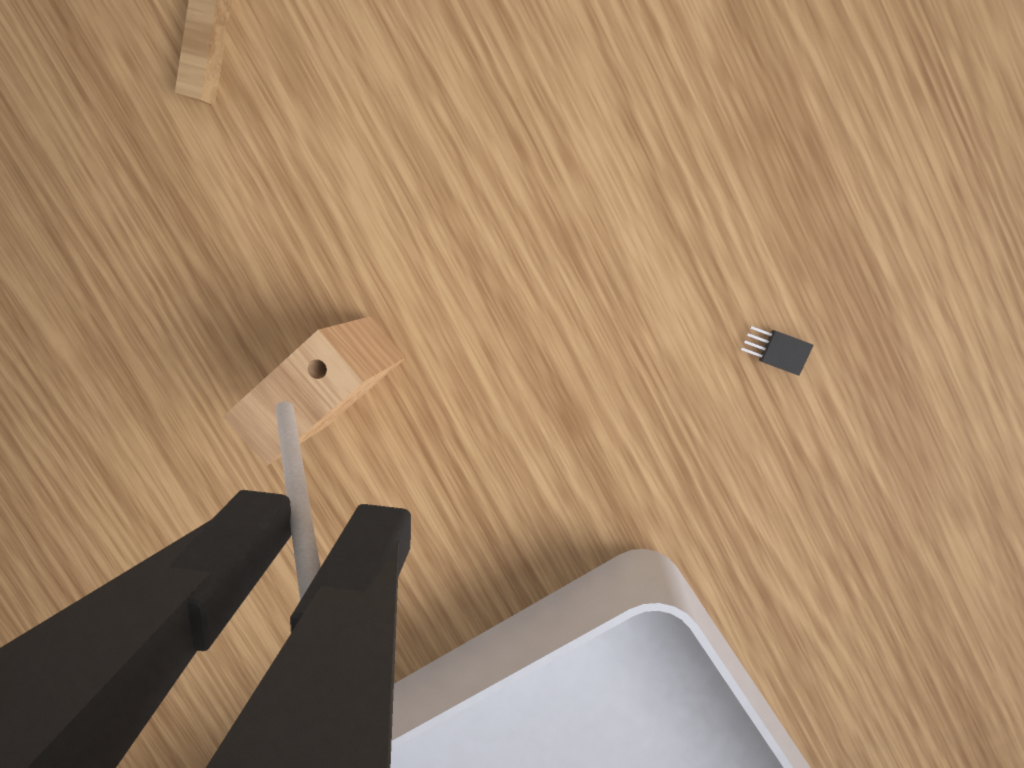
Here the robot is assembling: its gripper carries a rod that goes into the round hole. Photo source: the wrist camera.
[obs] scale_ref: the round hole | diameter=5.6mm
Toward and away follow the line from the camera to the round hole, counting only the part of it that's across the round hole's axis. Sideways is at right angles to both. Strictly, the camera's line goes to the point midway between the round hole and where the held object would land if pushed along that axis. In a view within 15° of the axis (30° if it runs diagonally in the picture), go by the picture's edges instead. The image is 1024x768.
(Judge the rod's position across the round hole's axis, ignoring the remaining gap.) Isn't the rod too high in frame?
No

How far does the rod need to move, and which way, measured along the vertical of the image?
5.8 mm toward the top

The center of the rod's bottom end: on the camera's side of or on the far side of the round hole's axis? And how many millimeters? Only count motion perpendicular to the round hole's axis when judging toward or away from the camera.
Far side, 3.0 mm

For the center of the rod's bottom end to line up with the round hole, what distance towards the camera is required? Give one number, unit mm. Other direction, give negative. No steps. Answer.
3.0

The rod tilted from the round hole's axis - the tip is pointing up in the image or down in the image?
Up

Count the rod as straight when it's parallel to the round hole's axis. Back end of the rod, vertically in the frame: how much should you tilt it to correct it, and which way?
31°, up

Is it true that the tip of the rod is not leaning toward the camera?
Yes

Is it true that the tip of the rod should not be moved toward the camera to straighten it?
No
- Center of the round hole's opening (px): [317, 369]
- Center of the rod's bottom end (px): [284, 408]
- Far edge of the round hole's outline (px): [308, 373]
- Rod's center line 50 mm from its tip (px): [306, 552]
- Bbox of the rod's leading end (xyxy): [275, 401, 293, 415]
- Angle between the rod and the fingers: 30 degrees
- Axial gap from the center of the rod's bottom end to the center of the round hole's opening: 21.4 mm
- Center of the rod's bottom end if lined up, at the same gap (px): [284, 382]
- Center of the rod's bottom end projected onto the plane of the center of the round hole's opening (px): [317, 391]
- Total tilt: 35 degrees
